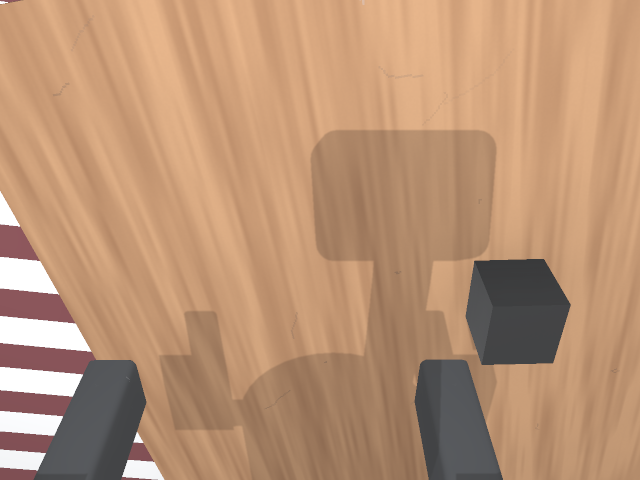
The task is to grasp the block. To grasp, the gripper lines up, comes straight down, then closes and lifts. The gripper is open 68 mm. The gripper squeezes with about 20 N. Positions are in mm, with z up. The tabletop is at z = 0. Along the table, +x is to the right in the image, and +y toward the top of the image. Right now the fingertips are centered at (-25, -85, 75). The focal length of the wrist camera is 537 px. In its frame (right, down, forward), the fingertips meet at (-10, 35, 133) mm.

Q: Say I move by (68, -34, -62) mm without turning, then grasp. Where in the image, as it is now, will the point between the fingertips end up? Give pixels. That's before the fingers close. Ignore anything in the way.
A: (471, 314)

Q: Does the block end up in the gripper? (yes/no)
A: yes

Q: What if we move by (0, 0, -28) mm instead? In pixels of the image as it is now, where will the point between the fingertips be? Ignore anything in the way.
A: (285, 306)

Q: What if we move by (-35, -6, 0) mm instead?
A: (143, 395)

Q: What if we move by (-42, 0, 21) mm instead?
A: (76, 456)
